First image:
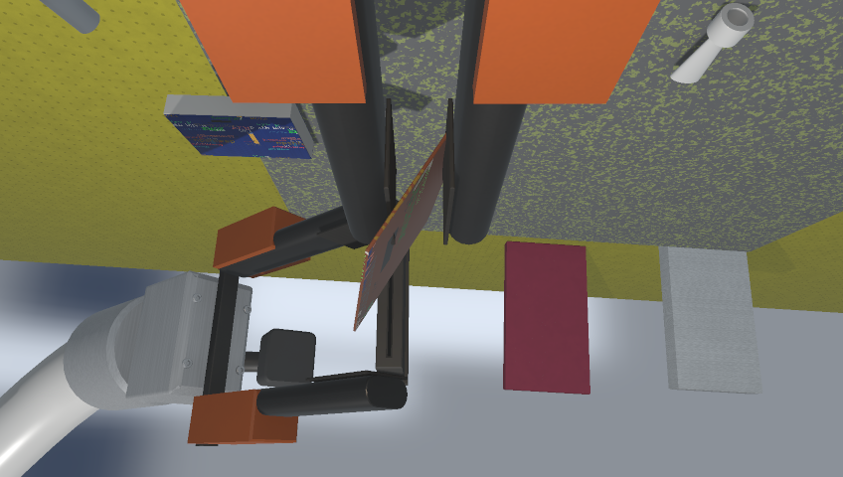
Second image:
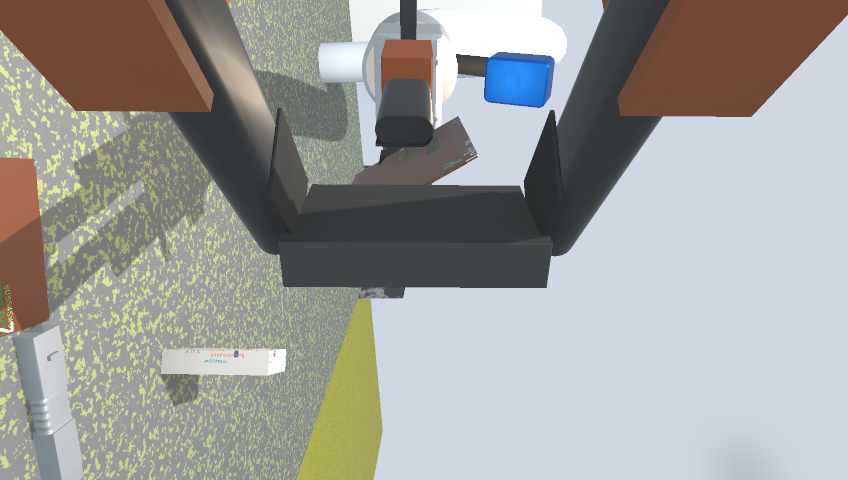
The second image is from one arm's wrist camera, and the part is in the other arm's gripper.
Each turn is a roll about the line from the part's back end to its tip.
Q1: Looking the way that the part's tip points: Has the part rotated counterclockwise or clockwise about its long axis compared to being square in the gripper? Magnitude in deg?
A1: 30° clockwise

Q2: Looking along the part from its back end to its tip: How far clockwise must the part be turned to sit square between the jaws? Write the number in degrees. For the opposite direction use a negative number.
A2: -30
